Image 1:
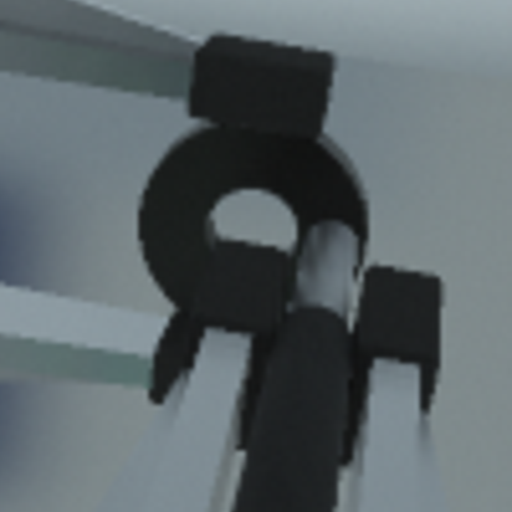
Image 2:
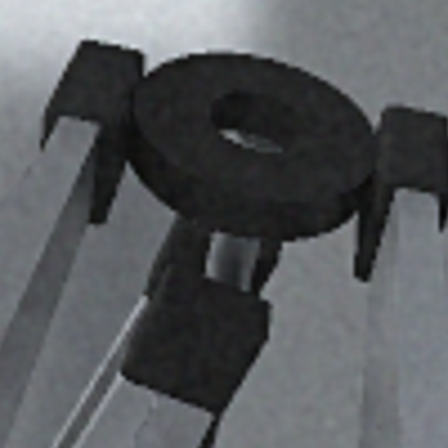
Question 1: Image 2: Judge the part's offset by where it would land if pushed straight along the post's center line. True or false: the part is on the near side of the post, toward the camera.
True
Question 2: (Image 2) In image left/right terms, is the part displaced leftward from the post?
Yes
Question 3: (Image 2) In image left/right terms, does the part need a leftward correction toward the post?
No
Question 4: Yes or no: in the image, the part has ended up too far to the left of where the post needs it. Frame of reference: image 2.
Yes
